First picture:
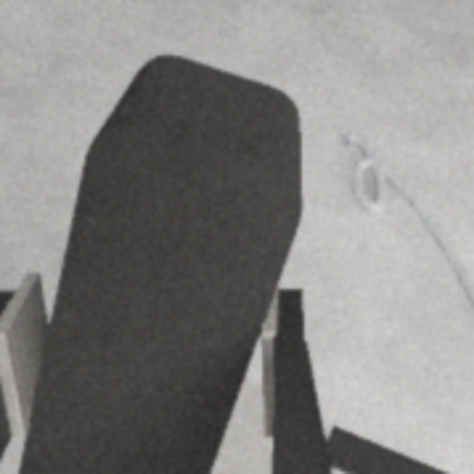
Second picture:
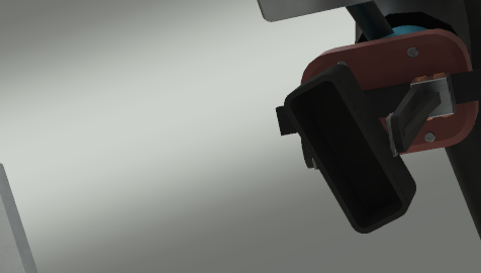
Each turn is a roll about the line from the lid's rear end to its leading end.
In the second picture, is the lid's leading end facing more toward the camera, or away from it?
Toward

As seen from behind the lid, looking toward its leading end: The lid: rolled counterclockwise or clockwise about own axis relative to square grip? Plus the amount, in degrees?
18° clockwise

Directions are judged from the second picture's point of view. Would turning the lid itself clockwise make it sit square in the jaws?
Yes

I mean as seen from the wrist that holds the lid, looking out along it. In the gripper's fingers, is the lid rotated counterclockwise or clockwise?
Clockwise
